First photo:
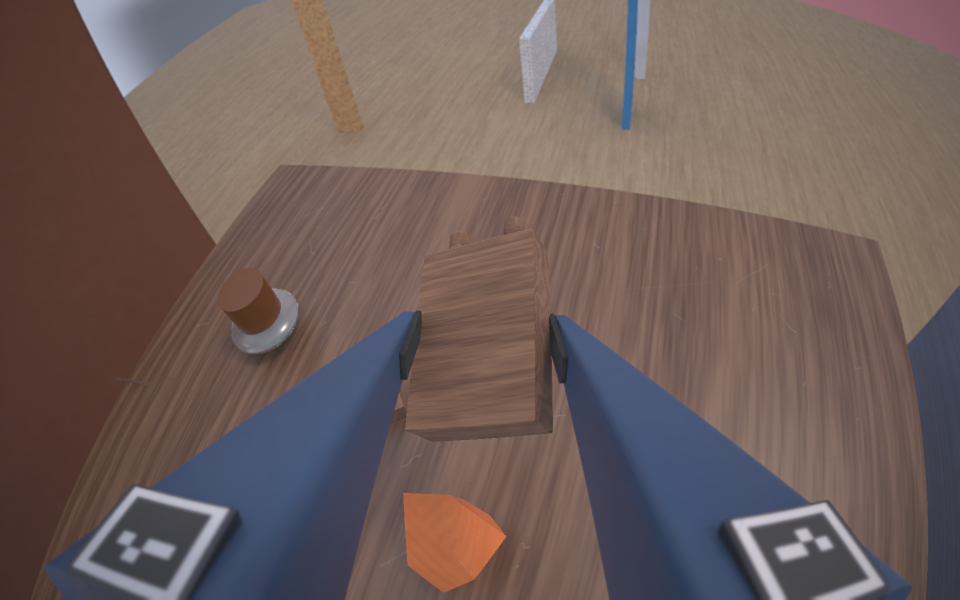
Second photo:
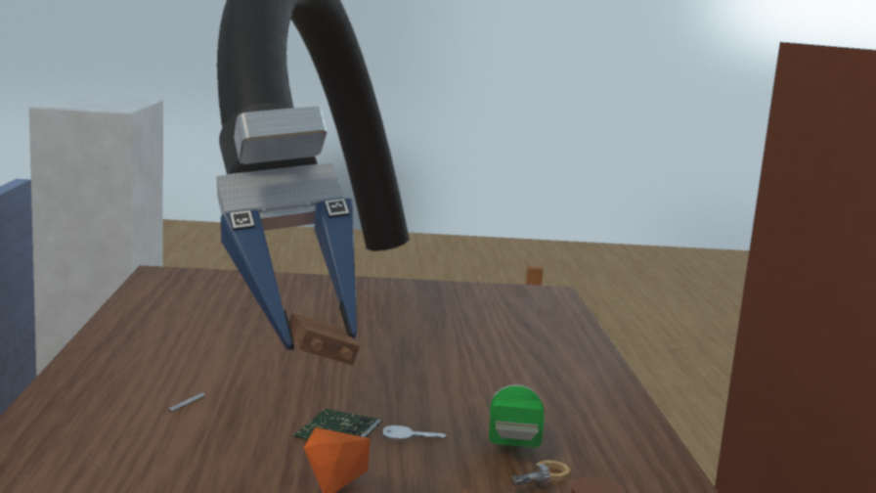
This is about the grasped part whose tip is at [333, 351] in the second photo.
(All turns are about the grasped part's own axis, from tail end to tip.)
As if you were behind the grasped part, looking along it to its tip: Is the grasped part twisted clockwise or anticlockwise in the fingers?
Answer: Anticlockwise
